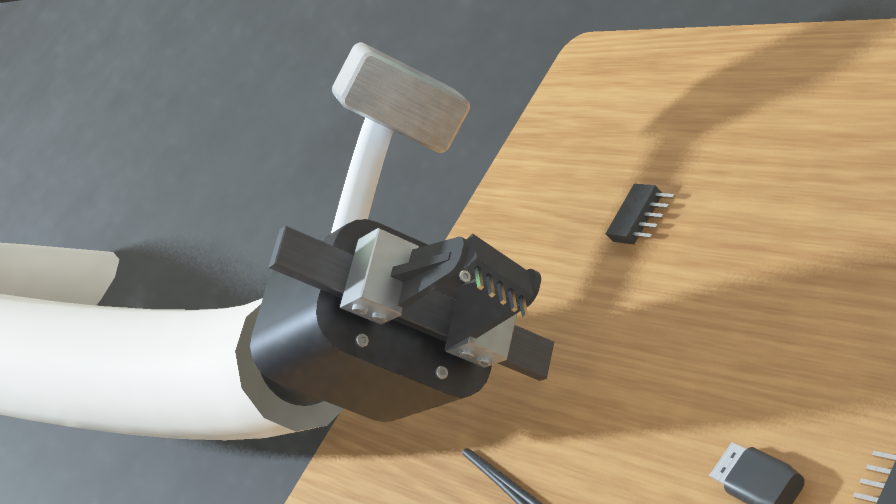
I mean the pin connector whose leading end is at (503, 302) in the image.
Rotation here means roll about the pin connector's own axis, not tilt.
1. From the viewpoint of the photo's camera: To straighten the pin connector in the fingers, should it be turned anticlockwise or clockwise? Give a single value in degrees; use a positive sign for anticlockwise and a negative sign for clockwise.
+10

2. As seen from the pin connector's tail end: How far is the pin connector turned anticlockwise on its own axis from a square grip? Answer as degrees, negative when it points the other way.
+10

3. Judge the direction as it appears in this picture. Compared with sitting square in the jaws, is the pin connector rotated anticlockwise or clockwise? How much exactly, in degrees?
10° clockwise

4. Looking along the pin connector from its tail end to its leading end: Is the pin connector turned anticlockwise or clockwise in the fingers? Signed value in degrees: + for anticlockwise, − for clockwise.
+10
